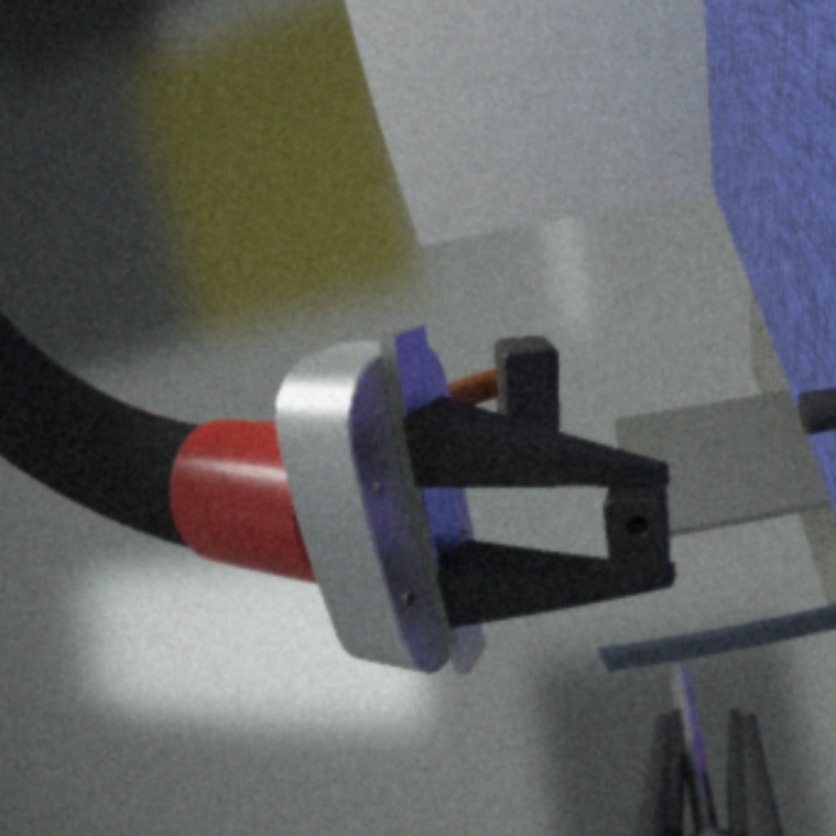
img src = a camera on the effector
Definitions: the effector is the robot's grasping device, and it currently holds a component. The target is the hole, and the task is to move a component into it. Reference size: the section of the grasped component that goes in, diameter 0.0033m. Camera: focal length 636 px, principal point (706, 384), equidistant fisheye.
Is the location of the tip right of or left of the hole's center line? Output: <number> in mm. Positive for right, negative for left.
10.2
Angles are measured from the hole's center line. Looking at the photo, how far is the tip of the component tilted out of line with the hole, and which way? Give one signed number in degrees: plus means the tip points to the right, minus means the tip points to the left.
-6°
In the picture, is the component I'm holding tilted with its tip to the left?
Yes
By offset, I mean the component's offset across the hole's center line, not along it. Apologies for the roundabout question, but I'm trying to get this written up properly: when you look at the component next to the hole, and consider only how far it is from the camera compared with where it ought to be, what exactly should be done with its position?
Move it farther from the camera
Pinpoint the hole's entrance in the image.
(637, 526)
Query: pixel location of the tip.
(677, 661)
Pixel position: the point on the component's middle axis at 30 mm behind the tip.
(700, 795)
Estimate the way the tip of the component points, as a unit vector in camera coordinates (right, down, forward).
[-0.14, -0.28, 0.95]
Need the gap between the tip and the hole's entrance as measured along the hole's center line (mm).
53.1 mm
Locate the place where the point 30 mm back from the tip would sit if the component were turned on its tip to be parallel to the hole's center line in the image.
(677, 794)
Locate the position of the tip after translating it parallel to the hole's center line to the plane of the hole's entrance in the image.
(678, 521)
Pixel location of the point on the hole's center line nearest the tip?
(619, 666)
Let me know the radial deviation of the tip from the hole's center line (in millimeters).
10.4 mm
